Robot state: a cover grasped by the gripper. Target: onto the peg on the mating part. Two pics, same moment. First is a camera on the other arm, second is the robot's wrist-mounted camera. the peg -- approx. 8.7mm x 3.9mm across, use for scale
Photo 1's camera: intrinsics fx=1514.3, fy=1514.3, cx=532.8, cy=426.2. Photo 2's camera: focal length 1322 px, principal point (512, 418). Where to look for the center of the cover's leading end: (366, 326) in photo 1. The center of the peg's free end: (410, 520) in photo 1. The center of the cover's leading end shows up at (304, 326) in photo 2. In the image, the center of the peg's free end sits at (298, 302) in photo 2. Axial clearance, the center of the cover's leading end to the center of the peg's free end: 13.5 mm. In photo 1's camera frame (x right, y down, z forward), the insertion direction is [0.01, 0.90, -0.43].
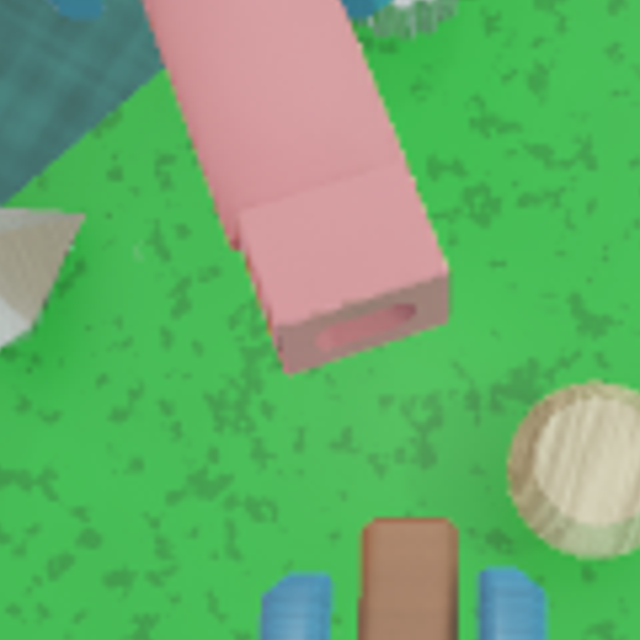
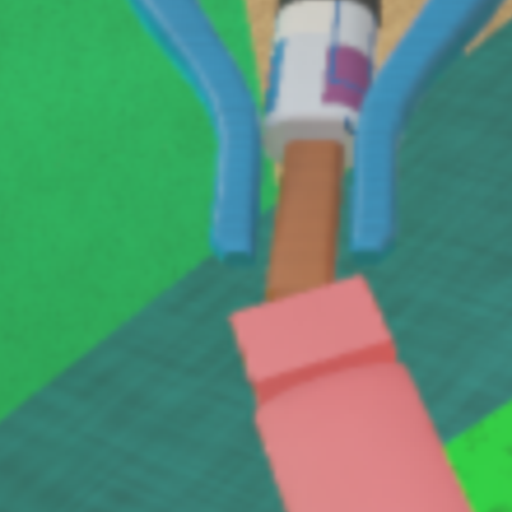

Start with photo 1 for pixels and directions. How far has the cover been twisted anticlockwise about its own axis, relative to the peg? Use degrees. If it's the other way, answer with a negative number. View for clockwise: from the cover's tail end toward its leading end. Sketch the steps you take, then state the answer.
Across its leading end, its midline runs from (279, 354) to (451, 298)
Matched to the peg, that would run from (279, 355) to (450, 297)
So it's rolled about 2° anticlockwise
Final answer: +2
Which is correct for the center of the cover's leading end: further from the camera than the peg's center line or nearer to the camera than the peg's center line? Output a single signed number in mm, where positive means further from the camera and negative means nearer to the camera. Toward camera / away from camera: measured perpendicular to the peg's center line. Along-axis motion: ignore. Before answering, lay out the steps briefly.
Photo 1: leading end at (366, 326), peg at (410, 520)
Photo 2: leading end at (304, 326), peg at (298, 302)
Let g be the gap along the axis, d the offset away from photo 1's camera, and s the offset to the right in photo 1
s ≈ -4.3 mm
In photo 1 it looks 16.6 mm out along the axis: 0.93 g - 0.37 d - 0.01 s = 16.6
In photo 2 it looks 2.7 mm out along the axis: 0.76 g + 0.62 d + 0.19 s = 2.7
Solving: g = 13.5 mm, d = -10.9 mm
Final answer: -10.9
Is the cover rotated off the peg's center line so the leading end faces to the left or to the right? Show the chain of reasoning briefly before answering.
Leading end at (366, 326)
30 mm back along its center line: (259, 45)
If it were straight, that would be at (376, 47)
The difference has a component of 116.2 px to the left
At about 10.84 px/mm, that's 116.2 / 10.84 = 10.7 mm
Its tail end leans asin(10.7 / 30) = 21° that way, so its leading end points to the right
Final answer: right
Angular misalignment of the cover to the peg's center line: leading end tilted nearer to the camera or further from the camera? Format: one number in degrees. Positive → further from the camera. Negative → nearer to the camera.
+4
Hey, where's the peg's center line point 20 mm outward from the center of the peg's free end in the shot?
(414, 323)
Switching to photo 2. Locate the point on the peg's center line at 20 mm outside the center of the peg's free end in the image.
(285, 430)
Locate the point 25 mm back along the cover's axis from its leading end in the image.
(368, 485)
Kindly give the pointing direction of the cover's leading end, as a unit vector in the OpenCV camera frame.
[-0.36, -0.70, 0.62]
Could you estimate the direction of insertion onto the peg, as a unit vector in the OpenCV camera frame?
[-0.01, -0.81, 0.58]
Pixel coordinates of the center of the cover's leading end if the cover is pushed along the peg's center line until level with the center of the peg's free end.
(313, 240)
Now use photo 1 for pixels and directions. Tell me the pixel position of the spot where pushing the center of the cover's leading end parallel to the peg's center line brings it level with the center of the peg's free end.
(360, 469)
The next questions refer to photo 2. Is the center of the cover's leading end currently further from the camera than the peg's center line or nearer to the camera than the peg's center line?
nearer
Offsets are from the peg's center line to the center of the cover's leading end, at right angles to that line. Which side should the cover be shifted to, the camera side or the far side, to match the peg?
The far side, 11.8 mm.
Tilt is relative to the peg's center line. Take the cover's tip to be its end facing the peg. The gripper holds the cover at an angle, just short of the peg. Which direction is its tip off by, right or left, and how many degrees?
Left, 19 degrees
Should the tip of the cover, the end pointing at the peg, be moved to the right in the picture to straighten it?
Yes
